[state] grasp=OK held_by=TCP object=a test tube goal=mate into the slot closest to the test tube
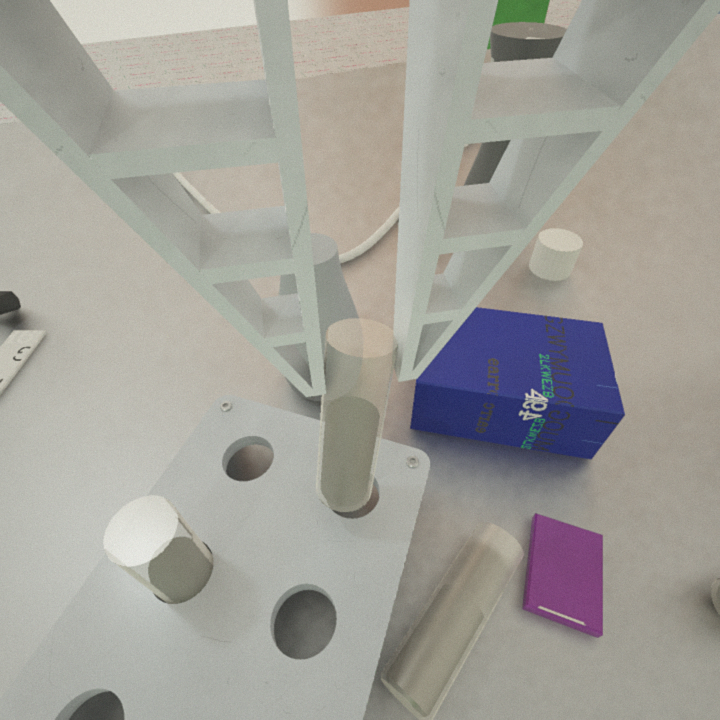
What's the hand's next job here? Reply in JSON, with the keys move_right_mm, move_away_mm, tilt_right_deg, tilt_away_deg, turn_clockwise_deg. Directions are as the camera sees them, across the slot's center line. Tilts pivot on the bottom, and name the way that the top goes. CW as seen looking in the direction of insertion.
{"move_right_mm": 2.6, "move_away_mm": 3.4, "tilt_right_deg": -8, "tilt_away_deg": -12, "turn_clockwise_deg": 0}
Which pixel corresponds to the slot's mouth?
[352, 491]
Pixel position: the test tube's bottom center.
[343, 490]
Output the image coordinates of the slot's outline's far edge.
[350, 467]
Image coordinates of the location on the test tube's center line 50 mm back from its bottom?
[361, 342]
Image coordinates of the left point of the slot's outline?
[325, 494]
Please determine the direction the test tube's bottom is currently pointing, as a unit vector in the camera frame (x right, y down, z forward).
[-0.10, 0.81, 0.57]
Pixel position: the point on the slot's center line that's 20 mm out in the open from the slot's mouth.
[350, 458]
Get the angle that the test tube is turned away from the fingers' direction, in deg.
17°
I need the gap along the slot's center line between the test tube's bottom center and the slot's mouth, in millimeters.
8.5 mm
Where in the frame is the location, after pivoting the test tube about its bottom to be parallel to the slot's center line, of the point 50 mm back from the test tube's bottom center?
[332, 375]
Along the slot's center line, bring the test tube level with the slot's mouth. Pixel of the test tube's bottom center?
[344, 503]
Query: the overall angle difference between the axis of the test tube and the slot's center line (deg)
14°
